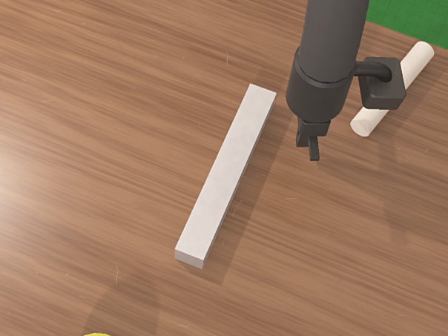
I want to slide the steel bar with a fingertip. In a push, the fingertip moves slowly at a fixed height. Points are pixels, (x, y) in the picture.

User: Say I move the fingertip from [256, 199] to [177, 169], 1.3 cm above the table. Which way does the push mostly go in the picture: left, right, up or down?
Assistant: left

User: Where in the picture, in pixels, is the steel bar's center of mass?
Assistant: [227, 172]

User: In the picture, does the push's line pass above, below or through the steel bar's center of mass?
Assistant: Below it

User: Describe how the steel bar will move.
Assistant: It slides, and turns clockwise by about 35° (seen from above).
